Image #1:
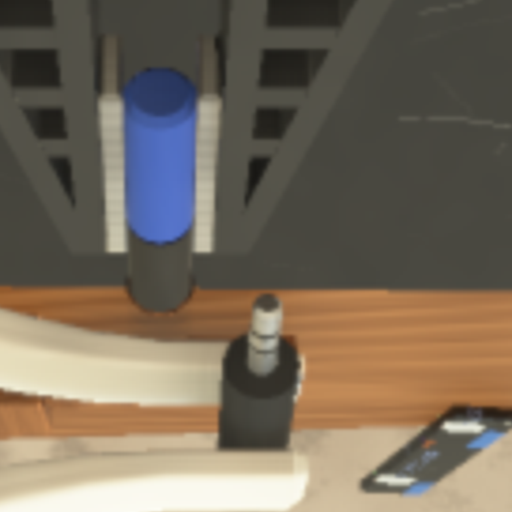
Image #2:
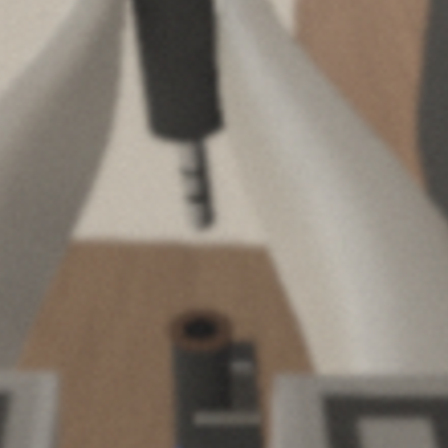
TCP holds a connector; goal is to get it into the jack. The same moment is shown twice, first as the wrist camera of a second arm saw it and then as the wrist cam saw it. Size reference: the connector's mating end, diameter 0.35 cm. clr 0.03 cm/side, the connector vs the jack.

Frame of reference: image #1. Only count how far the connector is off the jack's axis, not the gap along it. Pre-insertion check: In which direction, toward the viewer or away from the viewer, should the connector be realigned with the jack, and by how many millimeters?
Toward the viewer, 1 mm

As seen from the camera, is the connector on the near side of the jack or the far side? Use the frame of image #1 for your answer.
far

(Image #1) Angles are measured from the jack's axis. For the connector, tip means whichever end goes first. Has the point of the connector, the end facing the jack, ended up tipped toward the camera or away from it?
Away from it

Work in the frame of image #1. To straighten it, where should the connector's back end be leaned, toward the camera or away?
It should be leaned away from the camera.

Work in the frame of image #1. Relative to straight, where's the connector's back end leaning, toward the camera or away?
It's leaning toward the camera.

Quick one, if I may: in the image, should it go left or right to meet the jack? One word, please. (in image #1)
left

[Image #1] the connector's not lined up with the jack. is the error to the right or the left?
to the right
